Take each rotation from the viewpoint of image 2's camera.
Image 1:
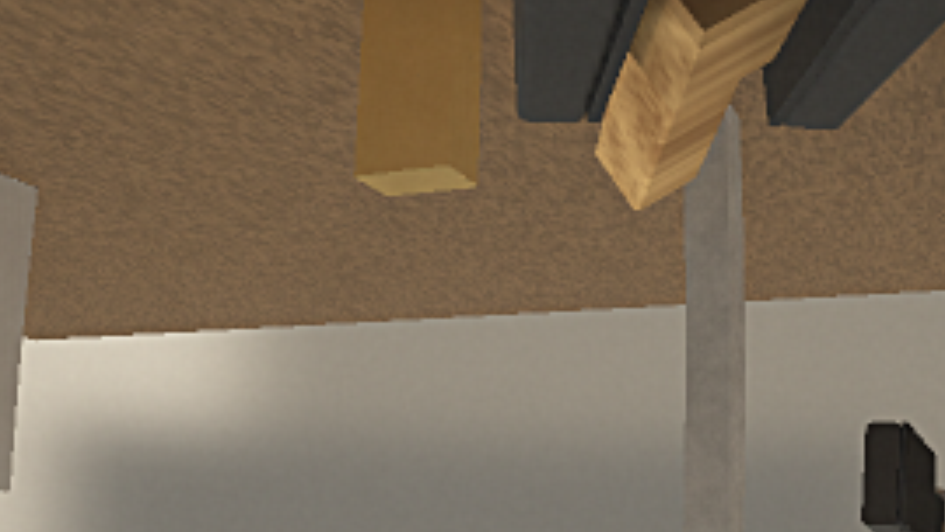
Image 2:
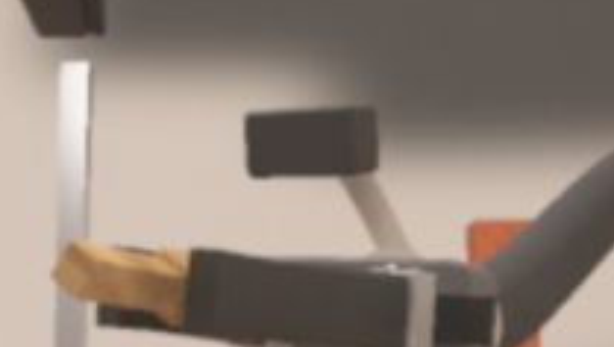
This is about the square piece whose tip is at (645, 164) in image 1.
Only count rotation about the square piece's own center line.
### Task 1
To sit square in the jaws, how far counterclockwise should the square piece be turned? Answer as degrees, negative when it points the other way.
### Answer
30
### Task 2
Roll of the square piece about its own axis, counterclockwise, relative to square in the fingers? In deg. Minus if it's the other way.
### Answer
-30
